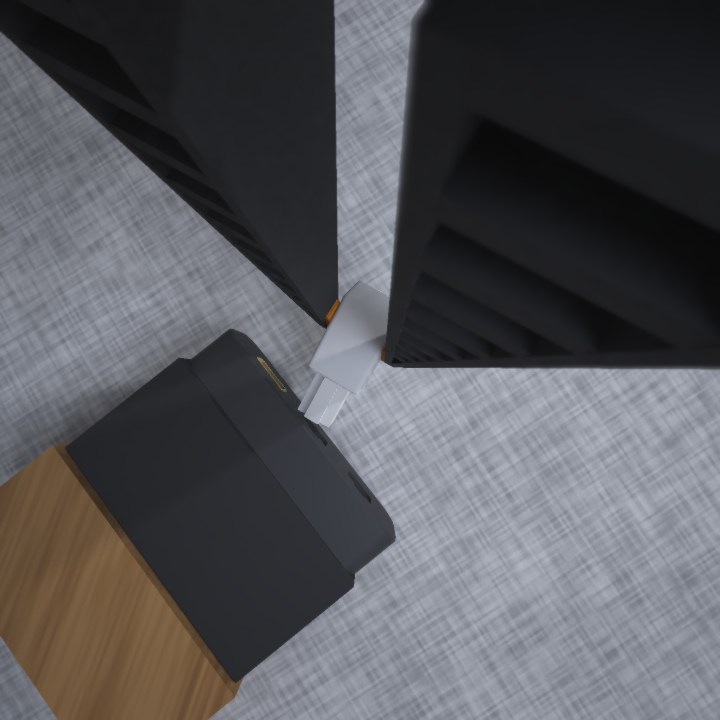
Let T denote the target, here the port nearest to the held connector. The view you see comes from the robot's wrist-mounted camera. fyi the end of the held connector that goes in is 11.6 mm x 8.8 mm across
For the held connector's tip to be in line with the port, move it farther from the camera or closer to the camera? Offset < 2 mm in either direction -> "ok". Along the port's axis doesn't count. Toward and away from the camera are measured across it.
ok
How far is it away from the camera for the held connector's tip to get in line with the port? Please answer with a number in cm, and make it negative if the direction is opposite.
0.0
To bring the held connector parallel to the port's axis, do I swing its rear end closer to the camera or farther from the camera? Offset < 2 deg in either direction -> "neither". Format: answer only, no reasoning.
farther
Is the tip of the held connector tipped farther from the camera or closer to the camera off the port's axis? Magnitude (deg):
farther, 14.1 deg
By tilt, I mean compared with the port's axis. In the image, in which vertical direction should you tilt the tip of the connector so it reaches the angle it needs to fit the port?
Up
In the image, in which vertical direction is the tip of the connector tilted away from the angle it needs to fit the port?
Down
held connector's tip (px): x=315, y=416
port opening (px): x=315, y=430
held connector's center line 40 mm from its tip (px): x=373, y=309
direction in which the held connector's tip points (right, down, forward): [-0.47, 0.86, 0.19]
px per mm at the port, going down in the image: 3.0
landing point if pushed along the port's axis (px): x=308, y=421
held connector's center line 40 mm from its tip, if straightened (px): x=409, y=341
